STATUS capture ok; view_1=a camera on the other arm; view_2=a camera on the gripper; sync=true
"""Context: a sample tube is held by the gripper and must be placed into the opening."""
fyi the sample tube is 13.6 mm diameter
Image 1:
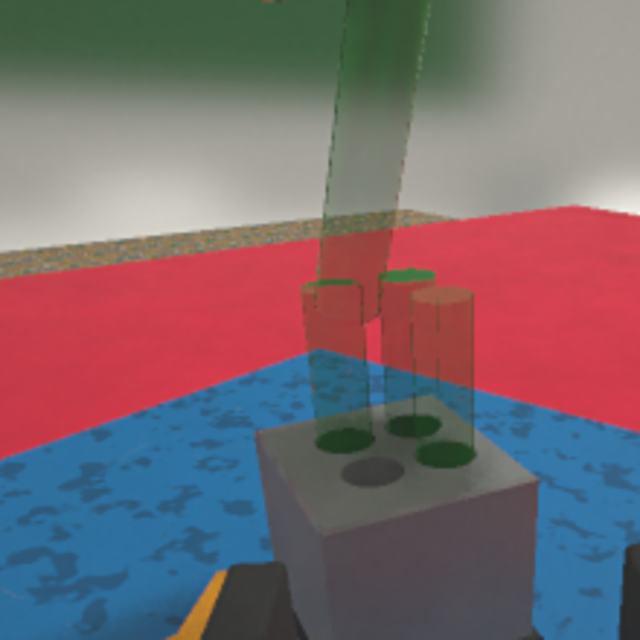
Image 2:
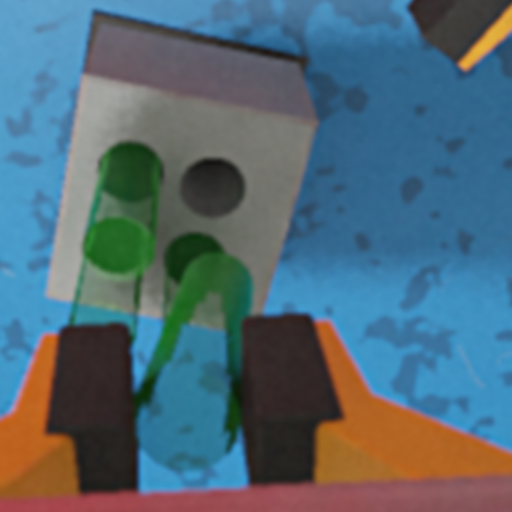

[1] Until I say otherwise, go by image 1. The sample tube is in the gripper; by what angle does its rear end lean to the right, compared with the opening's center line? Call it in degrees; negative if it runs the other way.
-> 12
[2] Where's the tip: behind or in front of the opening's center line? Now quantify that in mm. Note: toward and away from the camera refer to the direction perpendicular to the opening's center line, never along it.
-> Behind, 3.7 mm
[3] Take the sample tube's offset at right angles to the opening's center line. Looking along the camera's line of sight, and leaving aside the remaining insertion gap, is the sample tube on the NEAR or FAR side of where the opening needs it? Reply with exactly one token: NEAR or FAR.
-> FAR
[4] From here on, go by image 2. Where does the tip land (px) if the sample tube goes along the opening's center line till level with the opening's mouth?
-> [214, 207]
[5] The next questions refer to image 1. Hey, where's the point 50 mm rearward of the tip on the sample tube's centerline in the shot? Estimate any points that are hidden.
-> [383, 38]
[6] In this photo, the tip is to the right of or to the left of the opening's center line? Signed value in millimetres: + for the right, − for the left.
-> -2.9
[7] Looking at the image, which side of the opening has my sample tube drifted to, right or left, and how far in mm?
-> Left, 2.9 mm
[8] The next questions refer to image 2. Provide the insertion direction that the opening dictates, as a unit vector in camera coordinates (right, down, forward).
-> [0.04, -0.45, 0.89]
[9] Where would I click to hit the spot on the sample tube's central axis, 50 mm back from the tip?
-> [197, 370]
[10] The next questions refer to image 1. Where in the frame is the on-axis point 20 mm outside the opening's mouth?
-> [366, 389]
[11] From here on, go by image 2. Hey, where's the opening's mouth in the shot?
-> [212, 188]
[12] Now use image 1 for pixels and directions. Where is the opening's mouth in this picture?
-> [372, 471]
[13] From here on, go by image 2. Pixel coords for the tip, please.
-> [218, 286]
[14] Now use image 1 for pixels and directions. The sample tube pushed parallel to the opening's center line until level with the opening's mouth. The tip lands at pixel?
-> [359, 465]
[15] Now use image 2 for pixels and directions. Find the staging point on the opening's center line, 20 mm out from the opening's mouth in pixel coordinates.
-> [214, 226]
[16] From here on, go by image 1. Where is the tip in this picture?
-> [346, 309]
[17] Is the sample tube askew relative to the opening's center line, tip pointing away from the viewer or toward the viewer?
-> Away
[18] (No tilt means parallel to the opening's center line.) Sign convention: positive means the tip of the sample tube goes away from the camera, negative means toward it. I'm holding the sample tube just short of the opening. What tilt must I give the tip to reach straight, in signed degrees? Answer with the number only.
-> -11
